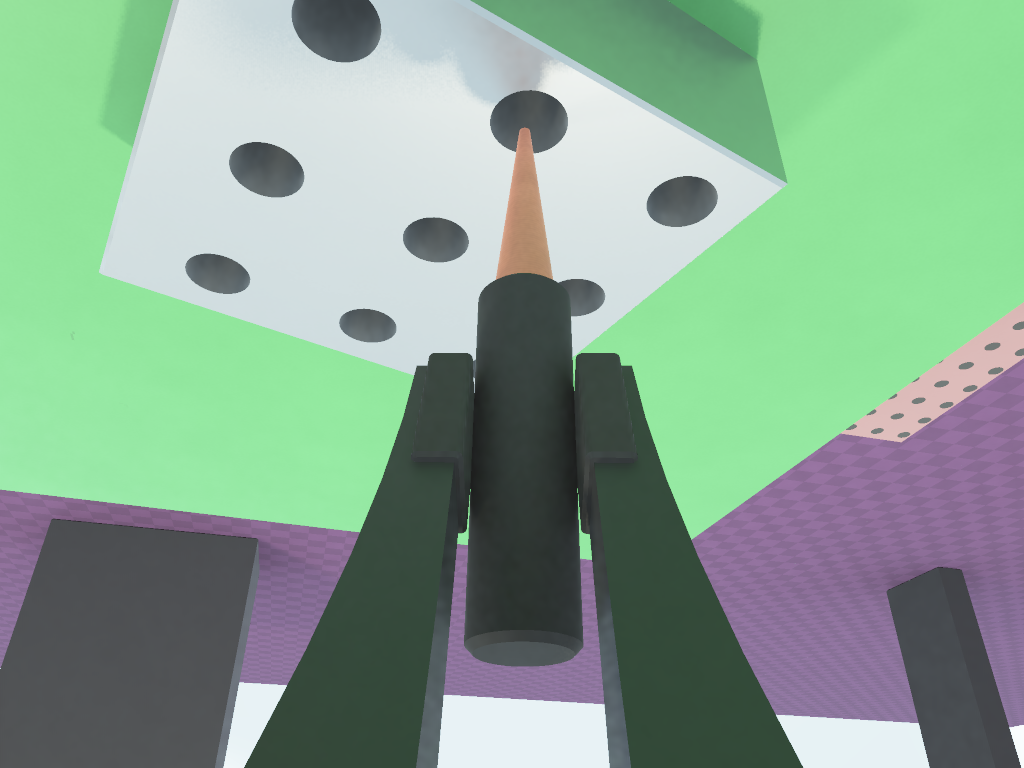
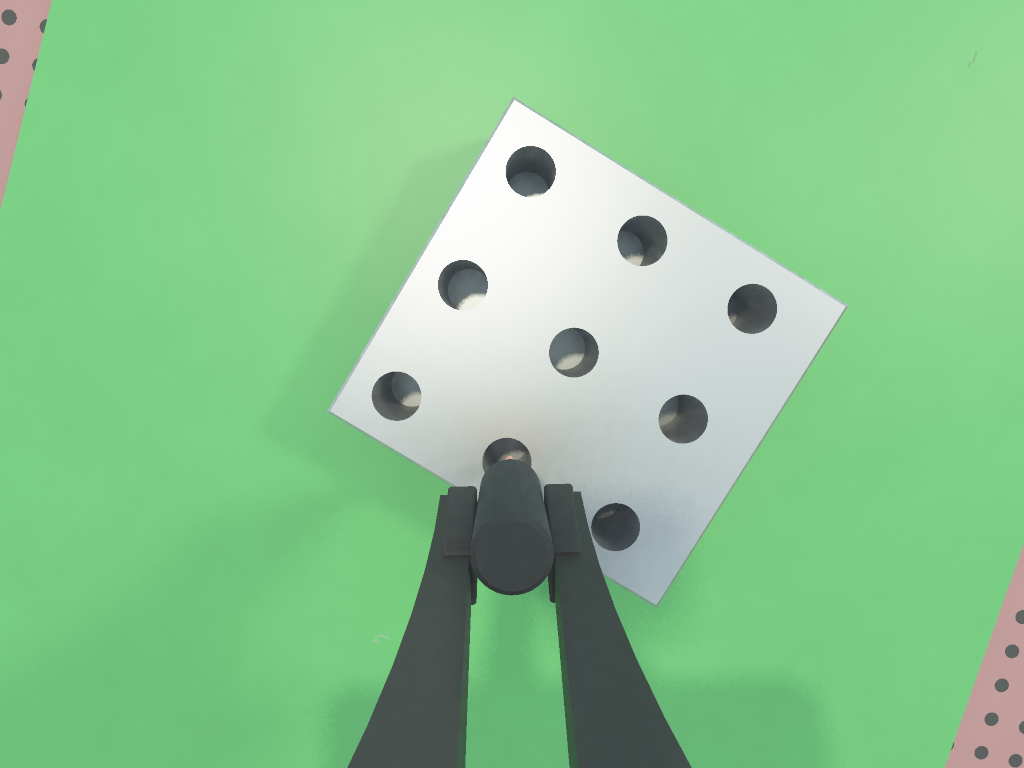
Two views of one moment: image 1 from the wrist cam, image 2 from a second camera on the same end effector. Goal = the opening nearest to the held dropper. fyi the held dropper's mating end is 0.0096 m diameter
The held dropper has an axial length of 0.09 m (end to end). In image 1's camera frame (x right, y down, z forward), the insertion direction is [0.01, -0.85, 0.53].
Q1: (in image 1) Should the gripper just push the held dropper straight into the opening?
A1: Yes. It's lined up and straight, so slide it straight in.
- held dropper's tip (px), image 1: x=524, y=132
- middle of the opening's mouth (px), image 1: x=529, y=123
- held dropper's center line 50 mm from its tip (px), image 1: x=524, y=366
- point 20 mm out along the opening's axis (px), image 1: x=529, y=205
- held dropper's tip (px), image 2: x=509, y=459
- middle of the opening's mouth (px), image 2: x=506, y=462
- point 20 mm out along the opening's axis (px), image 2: x=507, y=476
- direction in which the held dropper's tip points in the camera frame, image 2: [-0.01, -0.08, 1.00]
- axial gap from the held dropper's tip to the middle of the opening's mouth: 1.1 mm
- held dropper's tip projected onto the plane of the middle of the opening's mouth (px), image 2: x=509, y=458
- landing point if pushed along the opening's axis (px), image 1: x=524, y=127
